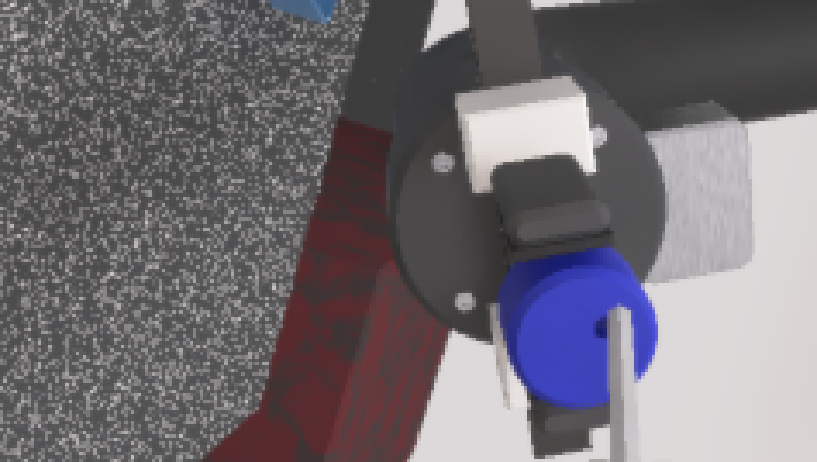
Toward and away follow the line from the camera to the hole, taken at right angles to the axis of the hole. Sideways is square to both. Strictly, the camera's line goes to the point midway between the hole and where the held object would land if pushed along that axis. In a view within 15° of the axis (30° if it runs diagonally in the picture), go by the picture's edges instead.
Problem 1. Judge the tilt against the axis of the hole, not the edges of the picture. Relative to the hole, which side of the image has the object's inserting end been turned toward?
Right
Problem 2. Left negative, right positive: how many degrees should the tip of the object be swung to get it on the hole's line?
-9°
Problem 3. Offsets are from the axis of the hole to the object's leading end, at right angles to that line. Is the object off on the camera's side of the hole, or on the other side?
the camera's side
